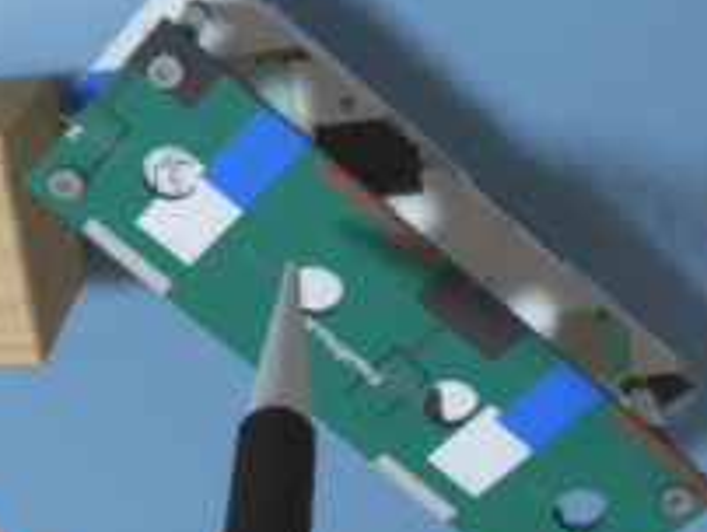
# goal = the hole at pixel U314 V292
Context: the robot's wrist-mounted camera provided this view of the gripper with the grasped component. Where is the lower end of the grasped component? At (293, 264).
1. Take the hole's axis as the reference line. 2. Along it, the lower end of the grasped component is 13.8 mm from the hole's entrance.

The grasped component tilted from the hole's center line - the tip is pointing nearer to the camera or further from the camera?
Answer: Nearer
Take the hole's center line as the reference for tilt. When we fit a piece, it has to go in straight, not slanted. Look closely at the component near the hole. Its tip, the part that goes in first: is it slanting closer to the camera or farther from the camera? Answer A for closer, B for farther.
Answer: A
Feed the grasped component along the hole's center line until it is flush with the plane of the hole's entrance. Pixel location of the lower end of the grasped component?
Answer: (298, 225)
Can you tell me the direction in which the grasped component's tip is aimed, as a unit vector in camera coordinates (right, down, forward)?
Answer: [0.12, -0.55, 0.82]
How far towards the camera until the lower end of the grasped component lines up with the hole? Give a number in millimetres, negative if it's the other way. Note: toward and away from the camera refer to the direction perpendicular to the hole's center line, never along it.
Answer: -12
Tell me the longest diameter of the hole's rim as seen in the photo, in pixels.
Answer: 57
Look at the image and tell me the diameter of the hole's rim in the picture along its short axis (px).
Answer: 50
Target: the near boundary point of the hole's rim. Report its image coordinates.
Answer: (316, 267)
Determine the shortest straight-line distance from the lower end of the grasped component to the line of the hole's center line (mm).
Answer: 12
